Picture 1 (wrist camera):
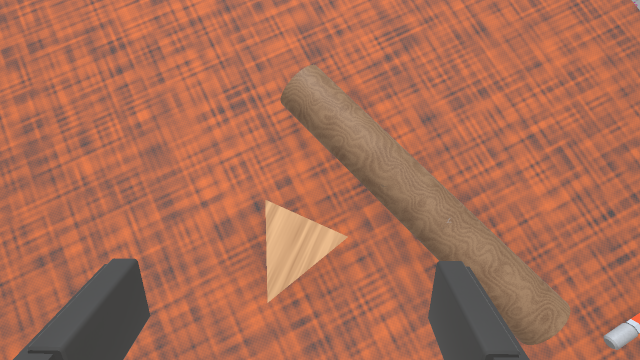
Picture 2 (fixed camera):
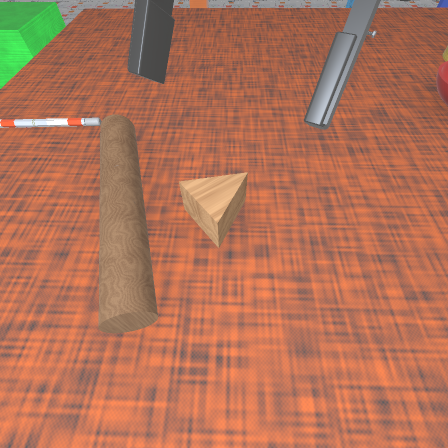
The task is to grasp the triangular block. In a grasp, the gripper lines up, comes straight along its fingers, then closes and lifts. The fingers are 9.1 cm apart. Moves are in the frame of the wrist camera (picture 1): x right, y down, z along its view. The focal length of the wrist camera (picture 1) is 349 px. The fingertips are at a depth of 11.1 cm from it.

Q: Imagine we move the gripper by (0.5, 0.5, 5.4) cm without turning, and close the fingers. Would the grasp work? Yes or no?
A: No

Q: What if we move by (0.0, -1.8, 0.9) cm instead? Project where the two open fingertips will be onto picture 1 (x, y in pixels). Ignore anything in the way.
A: (157, 226) and (422, 228)

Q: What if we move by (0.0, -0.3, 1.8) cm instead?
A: (169, 265) and (416, 267)

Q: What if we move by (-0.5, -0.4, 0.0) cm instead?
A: (129, 275) and (415, 277)

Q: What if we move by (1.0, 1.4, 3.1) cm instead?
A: (208, 298) and (433, 300)

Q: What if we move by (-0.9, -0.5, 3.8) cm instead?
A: (168, 248) and (380, 250)

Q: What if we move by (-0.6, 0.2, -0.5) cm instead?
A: (115, 300) and (416, 302)

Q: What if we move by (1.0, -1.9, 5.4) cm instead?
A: (223, 213) and (416, 214)
